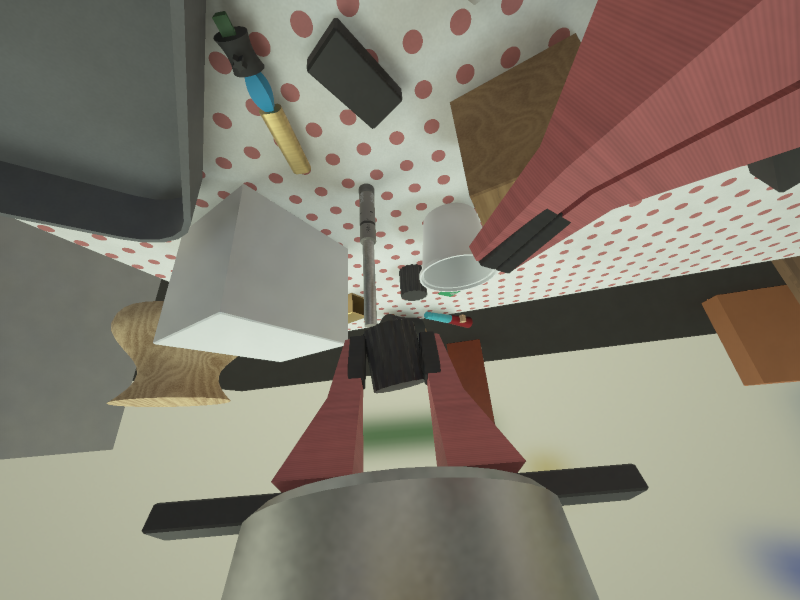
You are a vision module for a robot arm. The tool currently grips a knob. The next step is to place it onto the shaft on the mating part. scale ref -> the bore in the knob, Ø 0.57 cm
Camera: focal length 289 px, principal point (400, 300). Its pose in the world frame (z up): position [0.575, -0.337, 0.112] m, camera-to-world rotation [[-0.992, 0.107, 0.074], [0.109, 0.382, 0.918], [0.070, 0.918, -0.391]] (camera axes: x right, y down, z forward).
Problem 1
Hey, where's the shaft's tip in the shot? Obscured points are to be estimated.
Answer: (370, 326)

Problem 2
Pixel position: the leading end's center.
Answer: (388, 329)

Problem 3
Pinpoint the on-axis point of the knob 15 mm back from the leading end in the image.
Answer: (396, 366)

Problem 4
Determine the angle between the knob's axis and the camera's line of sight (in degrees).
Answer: 72.8 degrees

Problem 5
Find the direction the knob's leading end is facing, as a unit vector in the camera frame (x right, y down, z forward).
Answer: [-0.22, -0.90, 0.38]

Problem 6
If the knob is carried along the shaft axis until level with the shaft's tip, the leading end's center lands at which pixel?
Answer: (388, 321)

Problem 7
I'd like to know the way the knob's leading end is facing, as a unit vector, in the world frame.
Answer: [0.15, -0.02, -0.99]

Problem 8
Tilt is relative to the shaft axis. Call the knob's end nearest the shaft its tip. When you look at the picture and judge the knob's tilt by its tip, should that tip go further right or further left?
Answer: The tip should go further right.

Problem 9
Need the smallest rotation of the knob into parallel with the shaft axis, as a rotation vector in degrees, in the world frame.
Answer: [1, 9, 0]

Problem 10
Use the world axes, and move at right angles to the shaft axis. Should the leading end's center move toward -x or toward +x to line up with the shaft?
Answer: +x

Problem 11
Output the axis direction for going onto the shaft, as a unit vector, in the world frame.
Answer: [0.00, 0.00, -1.00]

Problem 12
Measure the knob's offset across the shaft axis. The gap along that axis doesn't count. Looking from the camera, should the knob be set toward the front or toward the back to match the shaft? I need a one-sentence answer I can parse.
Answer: It should be set toward the back.
